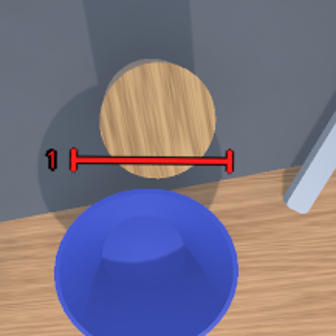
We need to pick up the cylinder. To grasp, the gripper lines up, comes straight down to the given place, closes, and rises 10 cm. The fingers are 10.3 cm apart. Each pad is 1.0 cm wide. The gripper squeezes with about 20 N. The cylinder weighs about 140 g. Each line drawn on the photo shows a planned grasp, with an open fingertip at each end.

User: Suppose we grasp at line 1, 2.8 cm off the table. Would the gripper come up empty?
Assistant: Yes.
